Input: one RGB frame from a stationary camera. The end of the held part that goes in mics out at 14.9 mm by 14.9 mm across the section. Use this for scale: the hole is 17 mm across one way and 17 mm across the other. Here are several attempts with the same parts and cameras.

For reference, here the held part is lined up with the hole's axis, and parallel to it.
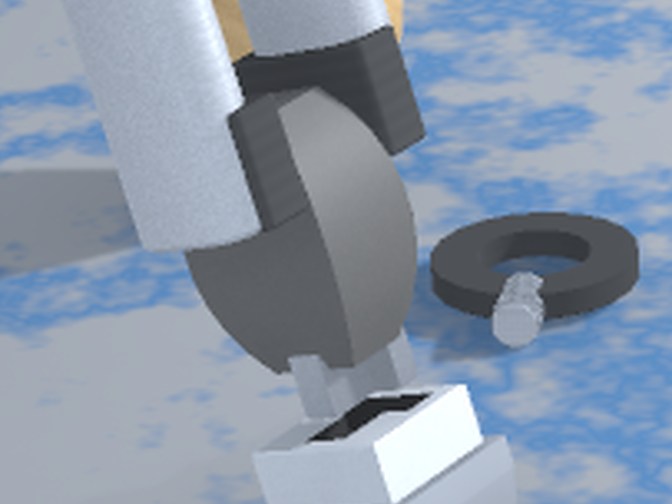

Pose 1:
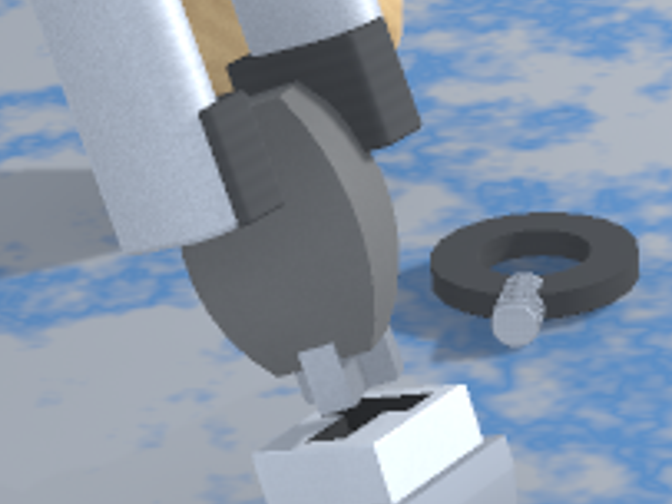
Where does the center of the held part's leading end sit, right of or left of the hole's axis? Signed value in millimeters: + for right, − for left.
-0.3
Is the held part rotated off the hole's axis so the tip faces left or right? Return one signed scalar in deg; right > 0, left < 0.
2
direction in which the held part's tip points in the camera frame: [0.35, 0.92, 0.14]

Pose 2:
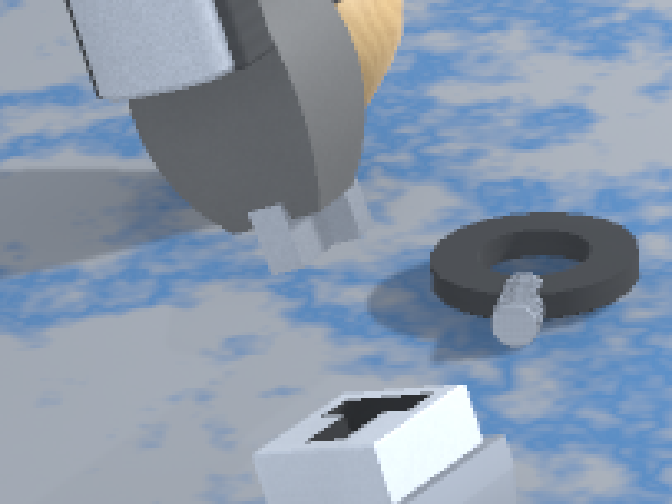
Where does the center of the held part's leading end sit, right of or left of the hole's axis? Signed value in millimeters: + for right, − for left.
0.7
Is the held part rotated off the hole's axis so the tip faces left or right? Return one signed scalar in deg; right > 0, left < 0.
3
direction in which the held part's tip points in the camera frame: [0.38, 0.91, 0.17]

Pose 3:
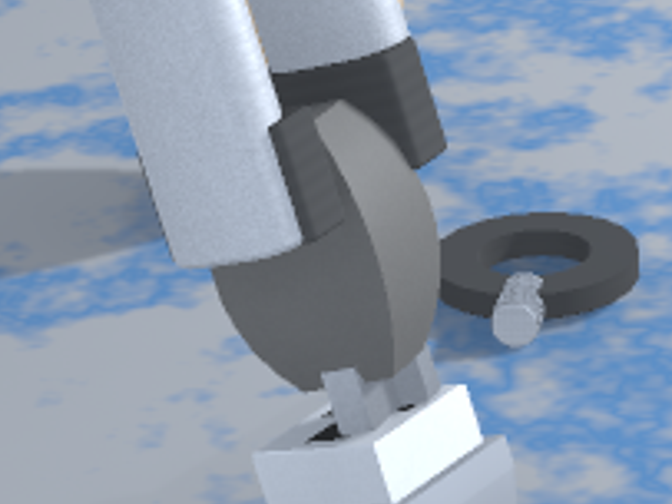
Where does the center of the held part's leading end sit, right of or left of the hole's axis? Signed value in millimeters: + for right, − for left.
2.9
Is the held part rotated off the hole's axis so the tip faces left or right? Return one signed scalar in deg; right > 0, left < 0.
0
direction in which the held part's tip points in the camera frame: [0.32, 0.92, 0.21]

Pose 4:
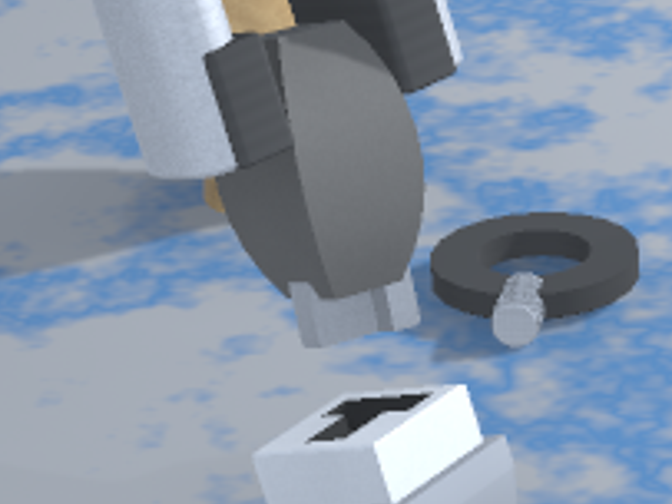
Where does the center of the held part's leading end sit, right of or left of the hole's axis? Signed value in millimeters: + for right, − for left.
3.2
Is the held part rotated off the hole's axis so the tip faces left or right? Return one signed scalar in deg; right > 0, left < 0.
-5
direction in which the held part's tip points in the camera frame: [0.23, 0.97, 0.12]

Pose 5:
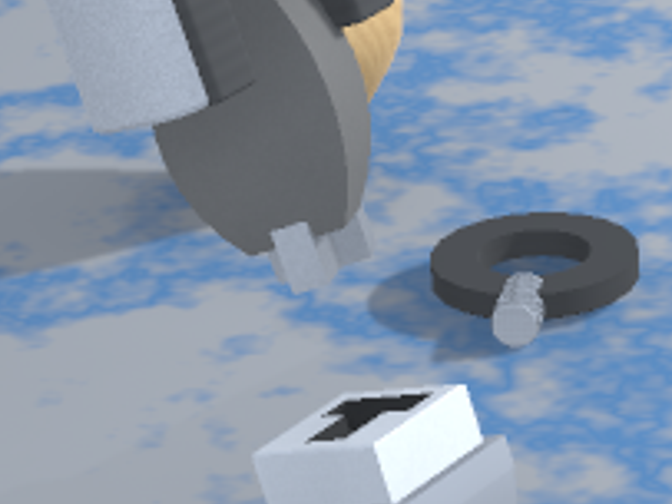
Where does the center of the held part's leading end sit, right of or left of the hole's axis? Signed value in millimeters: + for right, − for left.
1.3
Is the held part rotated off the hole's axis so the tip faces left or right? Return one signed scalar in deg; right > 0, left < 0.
2
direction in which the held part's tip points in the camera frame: [0.36, 0.92, 0.17]

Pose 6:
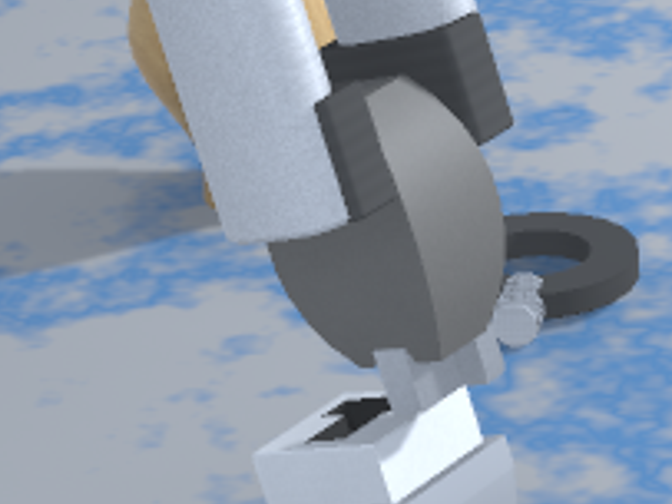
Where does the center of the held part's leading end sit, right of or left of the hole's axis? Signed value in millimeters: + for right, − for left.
12.1
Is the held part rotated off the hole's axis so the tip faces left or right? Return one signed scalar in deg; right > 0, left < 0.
0
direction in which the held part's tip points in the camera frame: [0.32, 0.92, 0.21]

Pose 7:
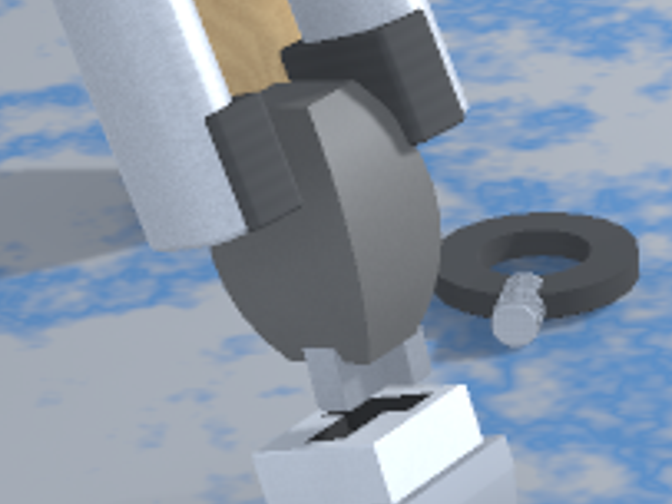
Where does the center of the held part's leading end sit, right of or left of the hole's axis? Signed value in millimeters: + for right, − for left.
2.0
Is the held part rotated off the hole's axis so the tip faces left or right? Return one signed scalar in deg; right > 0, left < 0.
-4
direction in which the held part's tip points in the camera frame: [0.26, 0.92, 0.28]
